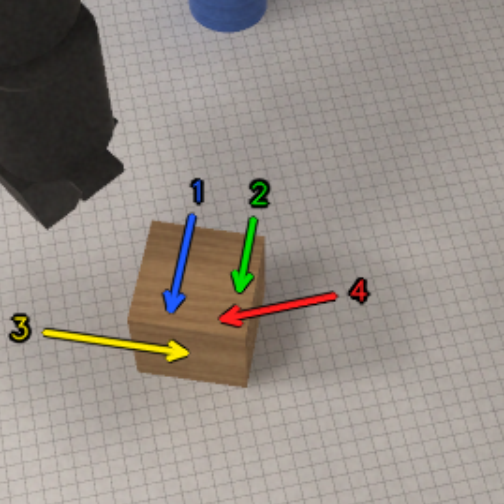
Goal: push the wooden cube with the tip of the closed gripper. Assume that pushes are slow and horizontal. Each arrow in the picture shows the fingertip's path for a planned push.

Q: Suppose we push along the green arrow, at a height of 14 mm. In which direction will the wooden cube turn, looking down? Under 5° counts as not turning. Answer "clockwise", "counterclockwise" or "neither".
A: clockwise
